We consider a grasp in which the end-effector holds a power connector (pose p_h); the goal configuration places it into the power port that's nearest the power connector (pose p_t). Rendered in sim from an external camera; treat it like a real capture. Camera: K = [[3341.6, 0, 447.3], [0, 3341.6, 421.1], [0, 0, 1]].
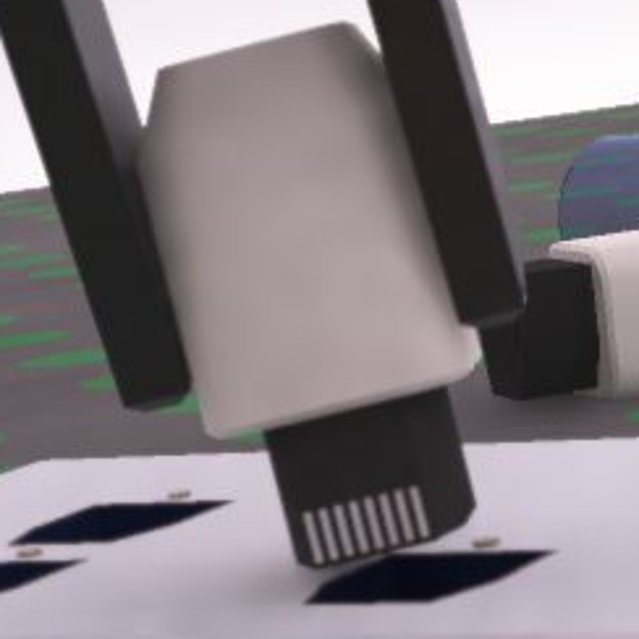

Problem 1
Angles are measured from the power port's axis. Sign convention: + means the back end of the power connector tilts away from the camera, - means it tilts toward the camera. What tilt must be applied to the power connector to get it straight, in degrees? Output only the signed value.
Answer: -4
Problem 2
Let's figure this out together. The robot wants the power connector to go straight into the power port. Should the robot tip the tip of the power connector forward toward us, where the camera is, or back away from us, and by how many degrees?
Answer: Back away from us, 4 degrees.
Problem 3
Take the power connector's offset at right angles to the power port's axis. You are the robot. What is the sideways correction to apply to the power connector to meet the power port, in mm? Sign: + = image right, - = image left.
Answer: +2.2 mm
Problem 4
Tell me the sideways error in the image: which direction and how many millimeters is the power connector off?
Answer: Left, 2.2 mm
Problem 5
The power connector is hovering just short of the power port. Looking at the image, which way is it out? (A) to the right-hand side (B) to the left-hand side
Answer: B
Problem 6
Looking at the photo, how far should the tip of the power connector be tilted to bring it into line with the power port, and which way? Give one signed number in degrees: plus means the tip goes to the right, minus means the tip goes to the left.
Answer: -7°
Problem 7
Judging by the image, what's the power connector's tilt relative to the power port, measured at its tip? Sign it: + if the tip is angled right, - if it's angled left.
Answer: 7°
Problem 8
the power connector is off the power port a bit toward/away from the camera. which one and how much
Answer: away, 2.7 mm
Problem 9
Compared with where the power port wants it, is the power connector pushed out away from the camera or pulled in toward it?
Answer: Pushed out
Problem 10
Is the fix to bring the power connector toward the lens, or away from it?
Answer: Toward the lens, 2.7 mm.
